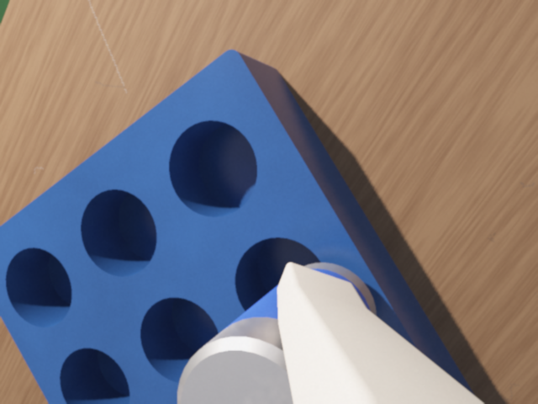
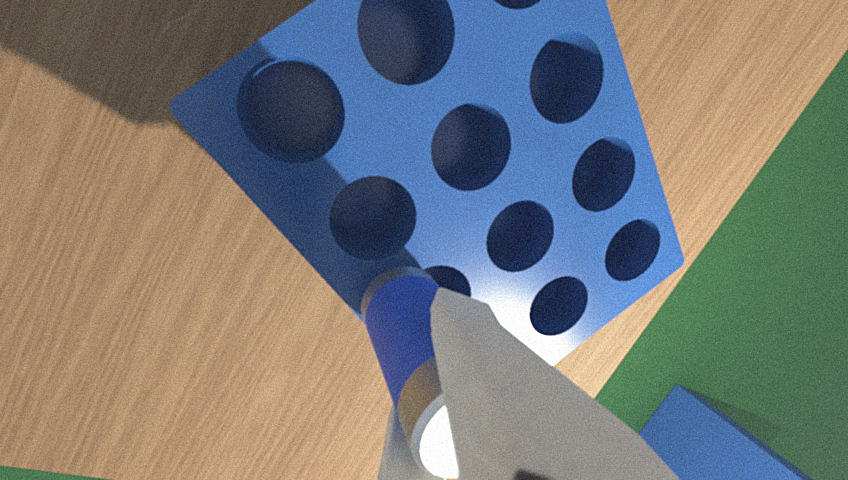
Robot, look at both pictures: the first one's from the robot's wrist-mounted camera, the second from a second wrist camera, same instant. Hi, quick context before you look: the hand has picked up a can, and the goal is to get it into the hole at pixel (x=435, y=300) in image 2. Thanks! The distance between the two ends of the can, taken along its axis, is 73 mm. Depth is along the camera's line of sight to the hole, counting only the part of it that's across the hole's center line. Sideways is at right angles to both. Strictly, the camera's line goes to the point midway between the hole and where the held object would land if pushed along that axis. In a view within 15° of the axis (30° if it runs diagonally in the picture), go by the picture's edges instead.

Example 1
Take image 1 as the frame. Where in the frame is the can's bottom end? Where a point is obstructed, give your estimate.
x=327, y=310
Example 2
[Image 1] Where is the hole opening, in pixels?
x=280, y=285
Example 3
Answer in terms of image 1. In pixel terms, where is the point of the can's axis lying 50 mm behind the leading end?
x=280, y=372
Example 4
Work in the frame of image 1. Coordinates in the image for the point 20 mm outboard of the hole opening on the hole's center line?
x=262, y=303
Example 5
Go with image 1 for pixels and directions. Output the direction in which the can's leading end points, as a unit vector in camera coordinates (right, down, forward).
[0.34, -0.11, 0.93]
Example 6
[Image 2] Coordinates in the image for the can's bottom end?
x=399, y=300
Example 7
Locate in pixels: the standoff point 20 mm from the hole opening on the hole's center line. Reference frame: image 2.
x=451, y=323
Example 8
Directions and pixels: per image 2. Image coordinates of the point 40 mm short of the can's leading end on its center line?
x=431, y=357
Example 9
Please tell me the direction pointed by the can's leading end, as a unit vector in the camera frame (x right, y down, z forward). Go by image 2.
[-0.33, -0.35, 0.88]
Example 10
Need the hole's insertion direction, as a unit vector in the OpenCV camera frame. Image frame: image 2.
[-0.29, -0.34, 0.90]
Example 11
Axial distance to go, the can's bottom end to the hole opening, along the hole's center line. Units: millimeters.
5 mm
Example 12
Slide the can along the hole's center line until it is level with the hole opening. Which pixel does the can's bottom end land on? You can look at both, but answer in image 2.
x=397, y=295
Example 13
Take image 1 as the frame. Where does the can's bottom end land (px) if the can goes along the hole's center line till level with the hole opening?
x=329, y=305
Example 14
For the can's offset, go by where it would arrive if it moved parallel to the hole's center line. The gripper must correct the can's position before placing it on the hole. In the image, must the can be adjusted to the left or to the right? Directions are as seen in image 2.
To the right
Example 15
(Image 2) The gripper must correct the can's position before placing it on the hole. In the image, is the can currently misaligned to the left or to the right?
To the left
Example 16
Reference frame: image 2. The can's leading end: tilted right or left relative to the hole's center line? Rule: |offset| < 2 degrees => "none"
none
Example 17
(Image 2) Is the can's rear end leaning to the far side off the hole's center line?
Yes
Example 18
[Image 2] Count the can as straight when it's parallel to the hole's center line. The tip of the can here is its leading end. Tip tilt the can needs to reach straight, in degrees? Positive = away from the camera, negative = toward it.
+2°
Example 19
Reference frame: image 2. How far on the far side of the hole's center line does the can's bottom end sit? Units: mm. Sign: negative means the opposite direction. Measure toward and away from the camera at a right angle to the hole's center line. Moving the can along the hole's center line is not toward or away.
-13
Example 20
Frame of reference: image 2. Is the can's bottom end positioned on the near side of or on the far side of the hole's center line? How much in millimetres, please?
Near side, 13 mm
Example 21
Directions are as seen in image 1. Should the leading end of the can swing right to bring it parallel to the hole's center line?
No
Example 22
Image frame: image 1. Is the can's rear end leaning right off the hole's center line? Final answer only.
No
